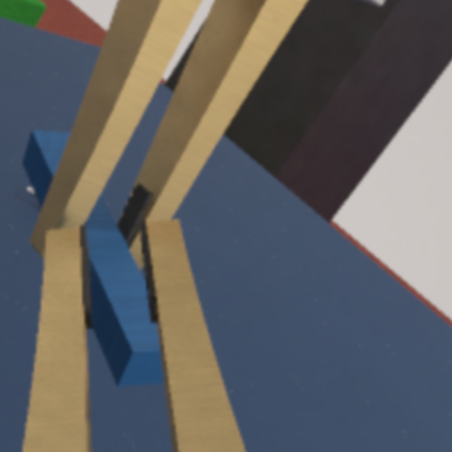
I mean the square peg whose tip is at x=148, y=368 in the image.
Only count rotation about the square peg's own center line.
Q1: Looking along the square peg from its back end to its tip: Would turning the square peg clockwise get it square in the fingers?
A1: No
